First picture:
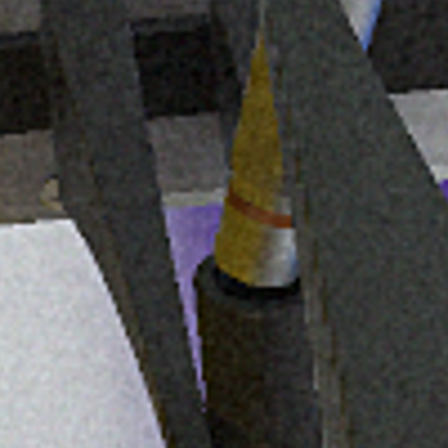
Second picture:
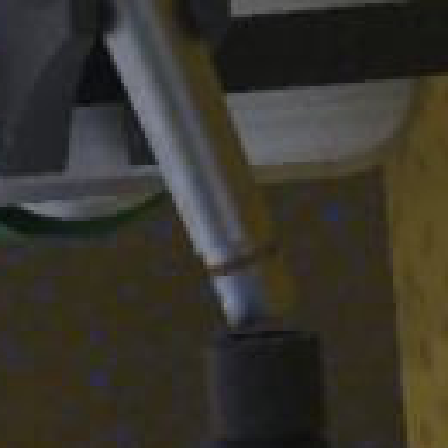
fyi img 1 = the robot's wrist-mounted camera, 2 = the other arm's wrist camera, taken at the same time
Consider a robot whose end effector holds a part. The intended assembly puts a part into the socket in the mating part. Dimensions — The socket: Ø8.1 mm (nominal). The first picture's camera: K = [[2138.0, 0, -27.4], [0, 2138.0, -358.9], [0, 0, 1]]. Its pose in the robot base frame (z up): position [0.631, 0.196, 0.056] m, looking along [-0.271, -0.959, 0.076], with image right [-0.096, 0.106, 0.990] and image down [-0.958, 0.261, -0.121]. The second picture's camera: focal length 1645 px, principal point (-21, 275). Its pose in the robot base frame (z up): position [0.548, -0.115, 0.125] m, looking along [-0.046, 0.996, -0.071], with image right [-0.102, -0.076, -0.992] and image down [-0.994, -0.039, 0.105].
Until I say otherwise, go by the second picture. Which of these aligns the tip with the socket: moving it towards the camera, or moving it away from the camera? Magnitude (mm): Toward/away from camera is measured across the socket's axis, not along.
towards, 1.5 mm
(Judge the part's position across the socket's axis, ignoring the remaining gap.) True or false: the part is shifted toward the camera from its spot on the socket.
False
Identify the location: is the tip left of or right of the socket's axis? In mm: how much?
right, 0.5 mm
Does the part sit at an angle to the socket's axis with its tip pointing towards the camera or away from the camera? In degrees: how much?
away, 3.3°
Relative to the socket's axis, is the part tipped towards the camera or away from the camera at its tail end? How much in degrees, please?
towards, 3.3°
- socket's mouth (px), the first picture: (262, 273)
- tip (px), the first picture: (254, 263)
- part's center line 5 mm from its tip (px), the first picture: (268, 209)
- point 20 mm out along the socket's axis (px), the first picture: (243, 51)
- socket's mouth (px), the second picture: (262, 335)
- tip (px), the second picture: (265, 315)
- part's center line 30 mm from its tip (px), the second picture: (152, 35)
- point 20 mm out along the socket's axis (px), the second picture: (246, 133)
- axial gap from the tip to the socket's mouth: 1.8 mm
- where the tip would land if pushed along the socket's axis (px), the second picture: (267, 333)
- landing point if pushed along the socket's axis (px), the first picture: (256, 283)
